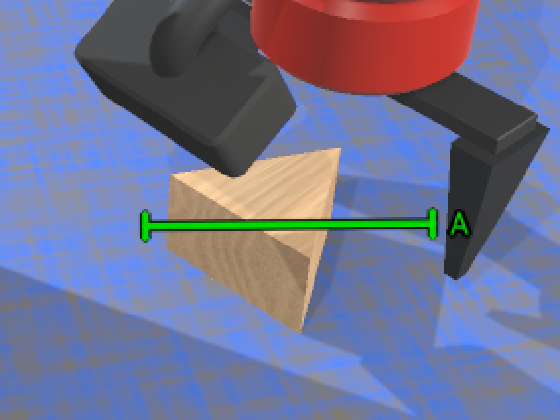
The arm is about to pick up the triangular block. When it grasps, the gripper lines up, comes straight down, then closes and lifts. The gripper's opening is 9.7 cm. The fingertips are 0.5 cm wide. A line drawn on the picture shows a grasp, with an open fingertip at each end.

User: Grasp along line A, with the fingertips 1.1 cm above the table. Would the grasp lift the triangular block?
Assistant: Yes
